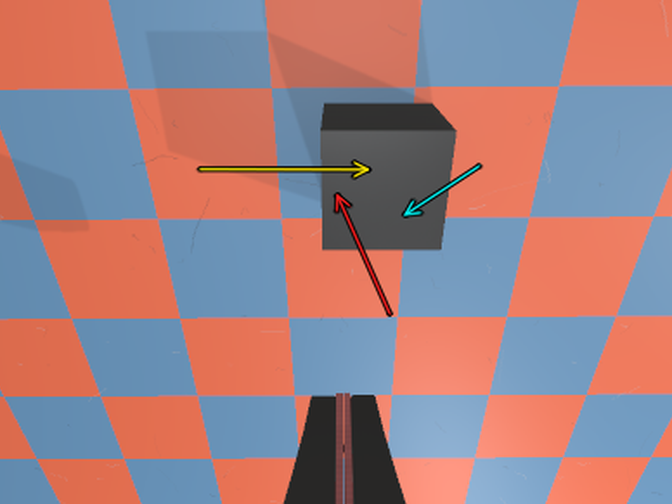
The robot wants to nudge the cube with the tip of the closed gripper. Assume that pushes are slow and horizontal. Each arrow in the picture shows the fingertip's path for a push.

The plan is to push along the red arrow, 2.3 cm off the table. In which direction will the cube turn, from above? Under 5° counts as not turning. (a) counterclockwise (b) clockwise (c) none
b
